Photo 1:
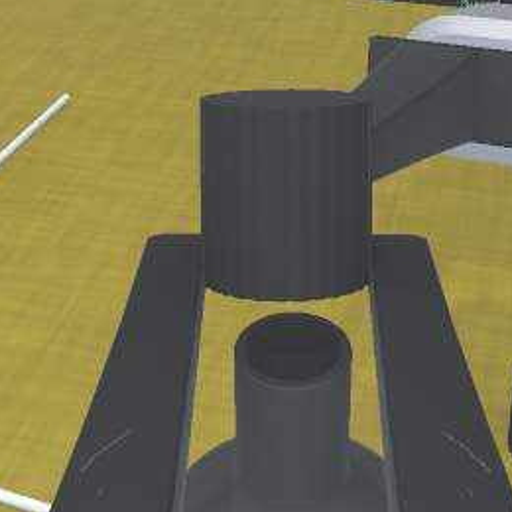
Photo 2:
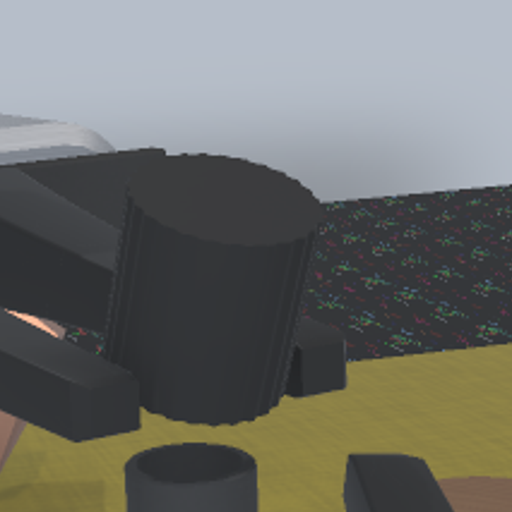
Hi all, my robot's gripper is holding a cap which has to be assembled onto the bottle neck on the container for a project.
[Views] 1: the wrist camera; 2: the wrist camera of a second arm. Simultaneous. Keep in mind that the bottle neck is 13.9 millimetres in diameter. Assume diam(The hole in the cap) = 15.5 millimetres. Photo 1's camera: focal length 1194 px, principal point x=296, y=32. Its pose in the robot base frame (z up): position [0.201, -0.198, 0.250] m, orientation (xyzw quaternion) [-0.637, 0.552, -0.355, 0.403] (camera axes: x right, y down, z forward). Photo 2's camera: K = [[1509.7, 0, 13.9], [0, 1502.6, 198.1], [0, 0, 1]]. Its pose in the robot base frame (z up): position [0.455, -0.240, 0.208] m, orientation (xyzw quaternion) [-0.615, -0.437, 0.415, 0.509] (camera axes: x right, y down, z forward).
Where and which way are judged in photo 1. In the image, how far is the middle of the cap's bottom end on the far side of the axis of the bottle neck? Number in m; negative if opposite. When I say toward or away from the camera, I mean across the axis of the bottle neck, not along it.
0.0001

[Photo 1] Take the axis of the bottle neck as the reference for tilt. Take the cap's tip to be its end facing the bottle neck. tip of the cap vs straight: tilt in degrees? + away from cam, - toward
-22°
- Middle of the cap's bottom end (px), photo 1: x=286, y=278
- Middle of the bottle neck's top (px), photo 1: x=293, y=347
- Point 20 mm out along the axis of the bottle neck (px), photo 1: x=294, y=203
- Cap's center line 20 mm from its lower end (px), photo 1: x=285, y=103
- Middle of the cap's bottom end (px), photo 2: x=192, y=370
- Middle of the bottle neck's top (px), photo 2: x=189, y=462
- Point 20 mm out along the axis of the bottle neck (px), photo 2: x=180, y=276
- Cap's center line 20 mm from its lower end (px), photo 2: x=223, y=203
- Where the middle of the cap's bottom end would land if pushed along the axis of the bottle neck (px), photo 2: x=197, y=460
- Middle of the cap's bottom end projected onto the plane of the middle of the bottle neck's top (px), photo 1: x=286, y=347

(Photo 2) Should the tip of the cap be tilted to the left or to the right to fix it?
The tip should be tilted to the right.

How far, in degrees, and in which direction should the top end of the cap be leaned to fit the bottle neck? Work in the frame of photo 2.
11° to the left

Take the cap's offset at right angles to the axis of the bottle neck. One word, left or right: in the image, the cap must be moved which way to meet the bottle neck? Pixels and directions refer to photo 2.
left

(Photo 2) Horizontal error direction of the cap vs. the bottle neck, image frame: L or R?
R
